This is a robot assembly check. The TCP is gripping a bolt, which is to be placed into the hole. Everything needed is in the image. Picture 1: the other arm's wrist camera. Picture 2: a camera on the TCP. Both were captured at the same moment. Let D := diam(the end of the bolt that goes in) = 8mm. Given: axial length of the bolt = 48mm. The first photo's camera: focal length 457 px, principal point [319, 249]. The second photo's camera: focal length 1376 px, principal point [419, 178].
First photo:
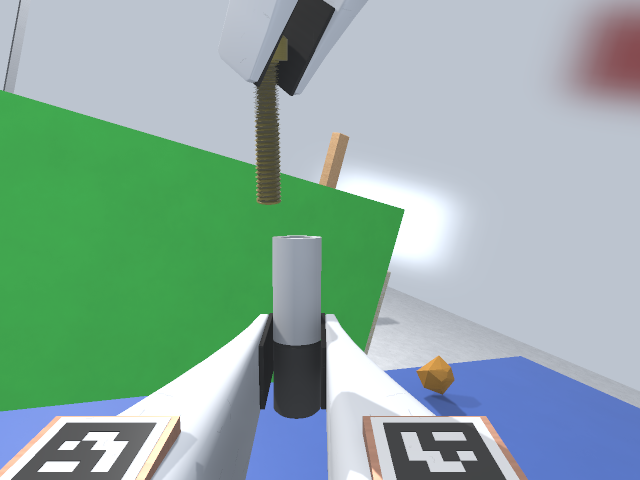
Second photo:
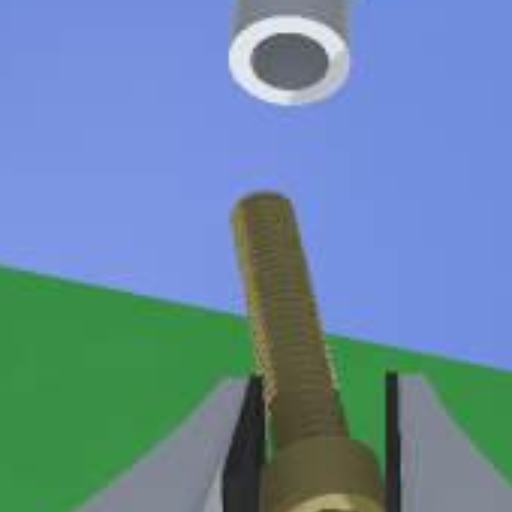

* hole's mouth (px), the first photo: [296, 237]
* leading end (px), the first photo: [268, 201]
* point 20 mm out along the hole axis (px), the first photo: [296, 167]
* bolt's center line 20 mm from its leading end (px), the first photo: [267, 137]
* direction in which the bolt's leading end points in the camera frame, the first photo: [-0.02, 0.94, 0.34]
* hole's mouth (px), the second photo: [289, 62]
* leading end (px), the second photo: [262, 214]
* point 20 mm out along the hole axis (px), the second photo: [283, 188]
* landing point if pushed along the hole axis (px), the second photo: [266, 152]
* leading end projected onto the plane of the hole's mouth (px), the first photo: [269, 234]

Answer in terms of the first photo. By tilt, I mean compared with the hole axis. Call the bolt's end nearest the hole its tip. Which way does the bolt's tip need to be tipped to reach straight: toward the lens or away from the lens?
Toward the lens, by 15°.

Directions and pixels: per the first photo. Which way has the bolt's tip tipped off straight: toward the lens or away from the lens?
Away from the lens, by 15°.

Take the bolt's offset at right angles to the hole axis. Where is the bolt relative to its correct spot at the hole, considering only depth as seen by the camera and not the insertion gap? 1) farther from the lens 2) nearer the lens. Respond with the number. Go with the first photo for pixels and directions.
1

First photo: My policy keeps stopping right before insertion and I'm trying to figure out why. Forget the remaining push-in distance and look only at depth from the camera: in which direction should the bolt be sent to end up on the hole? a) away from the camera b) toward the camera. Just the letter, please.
b

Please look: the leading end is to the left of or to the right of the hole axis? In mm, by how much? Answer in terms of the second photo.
left, 2.2 mm

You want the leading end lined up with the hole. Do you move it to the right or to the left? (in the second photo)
right

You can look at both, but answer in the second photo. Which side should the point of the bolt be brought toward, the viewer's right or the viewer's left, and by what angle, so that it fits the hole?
The viewer's right, 10°

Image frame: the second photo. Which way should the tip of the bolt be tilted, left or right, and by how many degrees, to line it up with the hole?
Right, 10 degrees
